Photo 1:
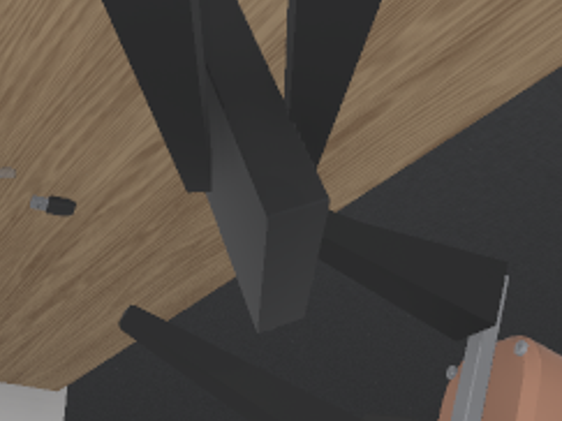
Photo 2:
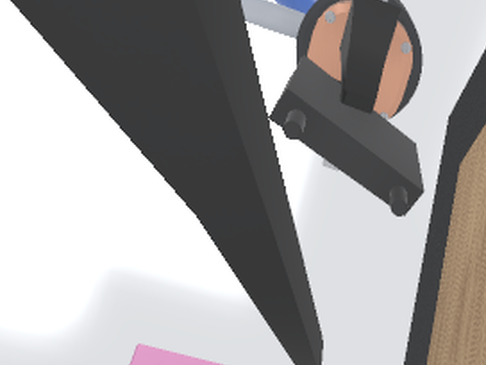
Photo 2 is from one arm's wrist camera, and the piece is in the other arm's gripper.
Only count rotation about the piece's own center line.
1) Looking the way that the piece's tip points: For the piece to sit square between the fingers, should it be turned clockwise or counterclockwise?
clockwise
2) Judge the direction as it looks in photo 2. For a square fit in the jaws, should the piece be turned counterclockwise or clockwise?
counterclockwise
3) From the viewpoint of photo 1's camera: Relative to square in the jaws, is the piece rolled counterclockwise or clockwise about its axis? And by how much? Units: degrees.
counterclockwise, 18°
